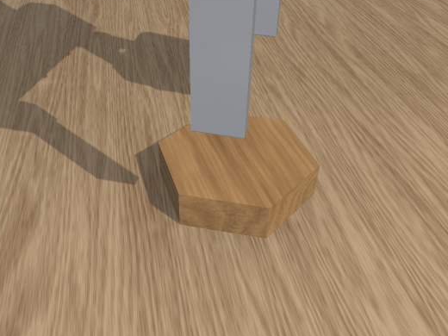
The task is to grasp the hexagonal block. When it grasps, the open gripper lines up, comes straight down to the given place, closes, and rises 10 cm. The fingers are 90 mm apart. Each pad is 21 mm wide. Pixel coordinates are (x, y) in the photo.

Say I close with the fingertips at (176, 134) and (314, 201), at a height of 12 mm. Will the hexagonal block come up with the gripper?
Yes
